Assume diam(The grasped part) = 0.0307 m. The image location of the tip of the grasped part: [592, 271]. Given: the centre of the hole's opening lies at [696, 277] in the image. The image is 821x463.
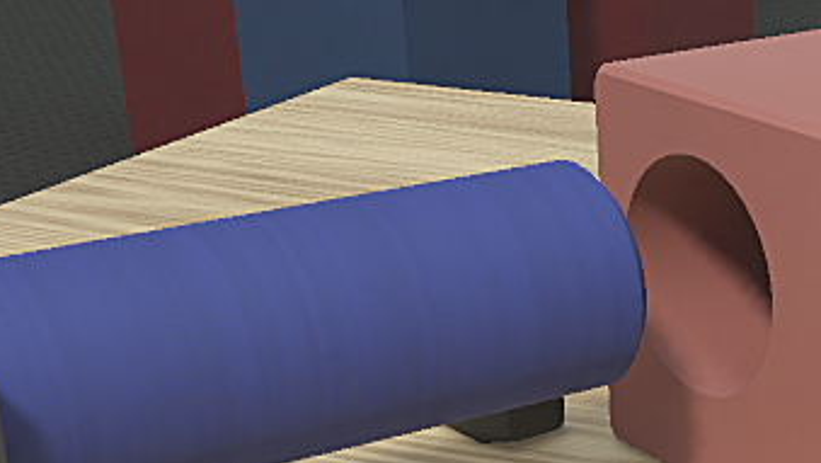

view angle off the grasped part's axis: 60°
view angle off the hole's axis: 55°
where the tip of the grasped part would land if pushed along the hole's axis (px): [697, 248]
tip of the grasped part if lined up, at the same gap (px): [592, 301]
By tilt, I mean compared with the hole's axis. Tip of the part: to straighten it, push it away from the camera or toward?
Away
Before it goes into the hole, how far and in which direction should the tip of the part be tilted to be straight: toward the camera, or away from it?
2° away from the camera
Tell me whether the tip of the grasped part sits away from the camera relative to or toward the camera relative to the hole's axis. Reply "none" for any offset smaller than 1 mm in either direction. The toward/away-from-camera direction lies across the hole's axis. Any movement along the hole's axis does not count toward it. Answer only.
toward
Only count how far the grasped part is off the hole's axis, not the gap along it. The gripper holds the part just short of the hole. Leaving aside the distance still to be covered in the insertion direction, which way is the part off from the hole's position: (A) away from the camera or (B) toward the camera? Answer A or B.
B
